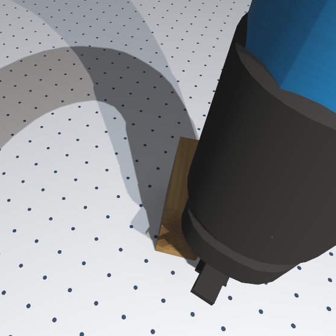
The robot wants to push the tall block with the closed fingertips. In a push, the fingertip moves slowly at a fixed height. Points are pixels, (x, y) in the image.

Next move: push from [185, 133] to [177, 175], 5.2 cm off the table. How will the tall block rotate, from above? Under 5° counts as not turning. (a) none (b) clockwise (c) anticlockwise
c
